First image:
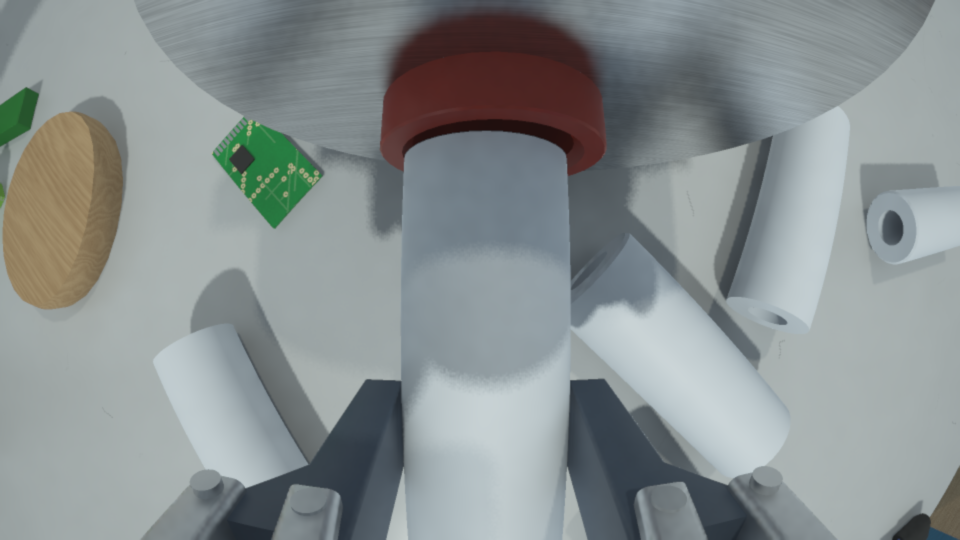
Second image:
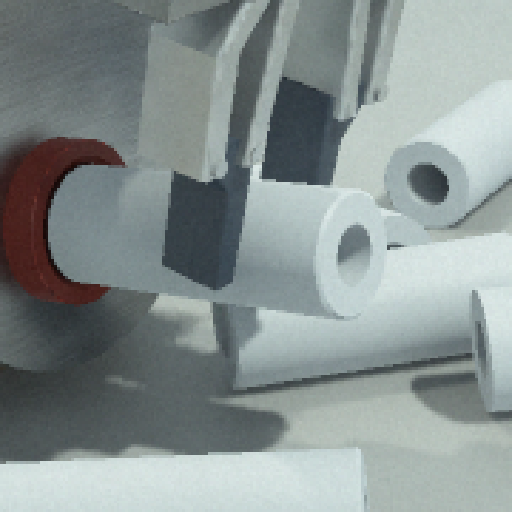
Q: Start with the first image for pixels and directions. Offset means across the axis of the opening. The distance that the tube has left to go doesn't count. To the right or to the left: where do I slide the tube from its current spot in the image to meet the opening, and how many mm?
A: To the right, 2 mm
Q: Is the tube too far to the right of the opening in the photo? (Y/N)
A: N
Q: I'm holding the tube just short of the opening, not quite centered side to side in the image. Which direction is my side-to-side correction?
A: Rightward.
